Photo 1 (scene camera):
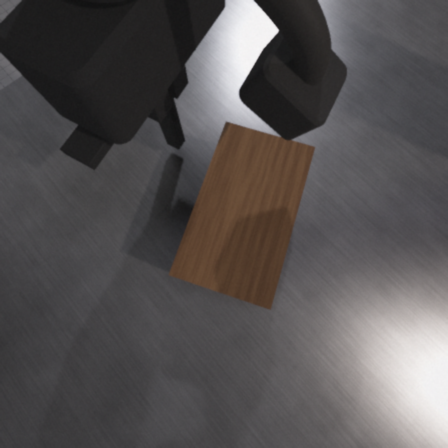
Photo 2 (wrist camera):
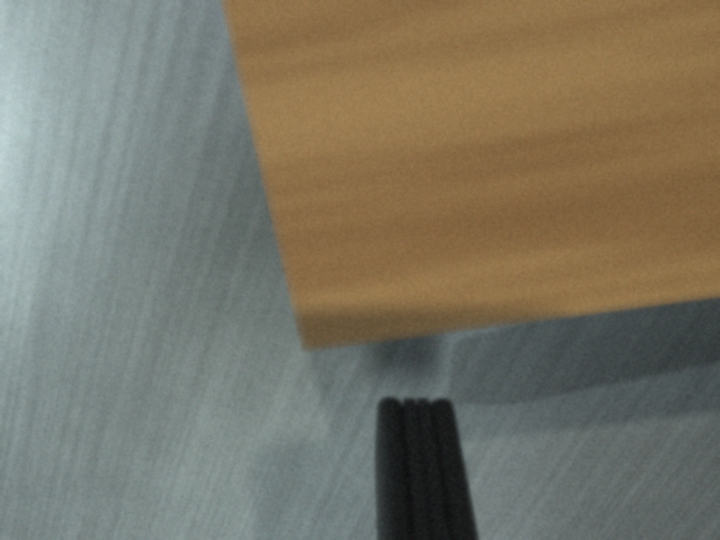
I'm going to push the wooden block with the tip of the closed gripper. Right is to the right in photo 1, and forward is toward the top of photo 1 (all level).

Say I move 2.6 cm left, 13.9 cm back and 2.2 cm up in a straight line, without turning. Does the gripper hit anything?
No
